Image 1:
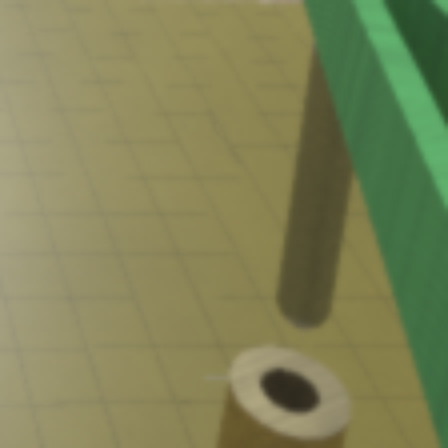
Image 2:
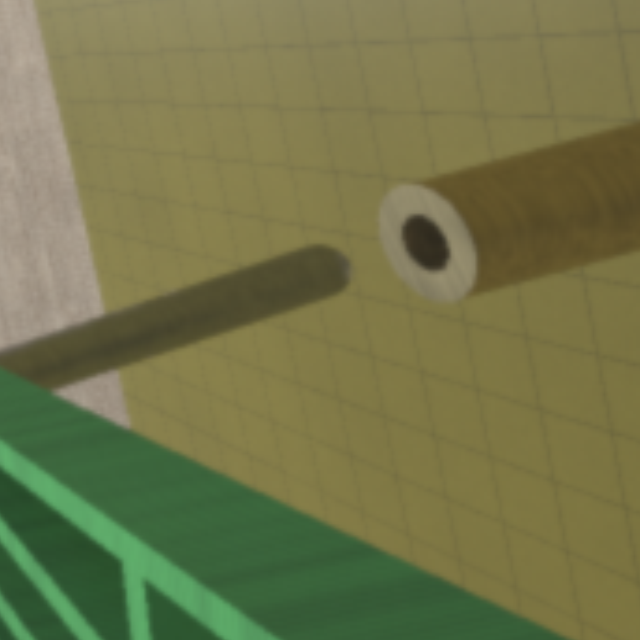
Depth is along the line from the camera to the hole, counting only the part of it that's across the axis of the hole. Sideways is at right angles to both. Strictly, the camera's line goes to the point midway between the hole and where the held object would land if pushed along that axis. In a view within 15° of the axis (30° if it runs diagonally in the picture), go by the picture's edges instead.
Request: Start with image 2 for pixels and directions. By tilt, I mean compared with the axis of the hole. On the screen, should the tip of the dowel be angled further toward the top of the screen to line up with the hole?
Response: No

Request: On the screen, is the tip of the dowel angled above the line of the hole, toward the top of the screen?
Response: Yes
